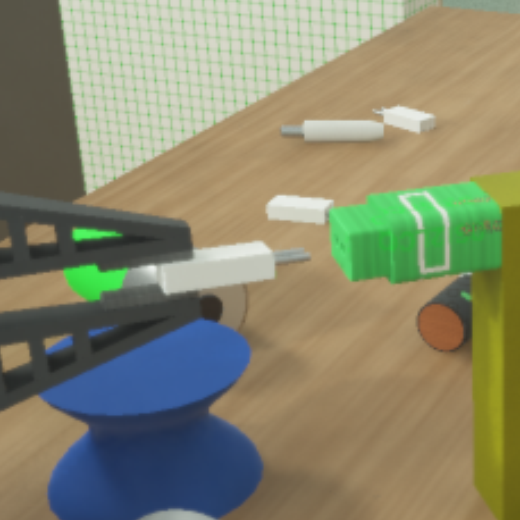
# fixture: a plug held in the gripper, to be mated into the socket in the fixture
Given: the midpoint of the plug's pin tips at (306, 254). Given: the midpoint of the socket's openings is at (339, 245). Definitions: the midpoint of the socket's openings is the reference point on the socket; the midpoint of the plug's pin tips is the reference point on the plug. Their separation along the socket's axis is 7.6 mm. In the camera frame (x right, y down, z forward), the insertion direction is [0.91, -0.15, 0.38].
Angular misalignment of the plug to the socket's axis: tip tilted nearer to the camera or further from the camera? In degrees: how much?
2.3° further

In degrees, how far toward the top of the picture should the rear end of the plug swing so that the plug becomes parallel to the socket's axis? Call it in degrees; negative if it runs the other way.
-0.1

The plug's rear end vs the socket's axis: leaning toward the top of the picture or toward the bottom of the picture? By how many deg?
0.1° up

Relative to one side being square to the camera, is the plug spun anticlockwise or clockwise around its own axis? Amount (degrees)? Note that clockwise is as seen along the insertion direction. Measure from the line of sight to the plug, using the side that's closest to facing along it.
Unclear from this view: somewhere between 22.0° clockwise and 13.0° anticlockwise. I'd look again from closer, or from another side.

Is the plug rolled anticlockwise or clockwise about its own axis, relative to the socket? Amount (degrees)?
Can't tell exactly from this view: somewhere between 10.0° clockwise and 25.0° anticlockwise. A closer look or another angle would help.

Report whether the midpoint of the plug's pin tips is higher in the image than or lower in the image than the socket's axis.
Lower

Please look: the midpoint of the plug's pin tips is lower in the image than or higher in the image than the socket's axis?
Lower

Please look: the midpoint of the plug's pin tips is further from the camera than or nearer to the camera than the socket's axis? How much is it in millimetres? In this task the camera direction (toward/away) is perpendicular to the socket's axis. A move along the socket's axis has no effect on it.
Hard to tell from this view: probably between 5.0 mm nearer and 5.0 mm further. I'd look again from closer, or from another side.

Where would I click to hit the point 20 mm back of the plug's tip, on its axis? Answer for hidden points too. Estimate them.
(219, 266)

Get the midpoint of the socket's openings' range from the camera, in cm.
31.8 cm

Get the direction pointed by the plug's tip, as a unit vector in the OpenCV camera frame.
[0.89, -0.15, 0.42]

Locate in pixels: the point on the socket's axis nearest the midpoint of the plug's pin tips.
(306, 249)

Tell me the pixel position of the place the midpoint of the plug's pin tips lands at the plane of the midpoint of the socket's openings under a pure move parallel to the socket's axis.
(338, 249)

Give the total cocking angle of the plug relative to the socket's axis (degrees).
2.3
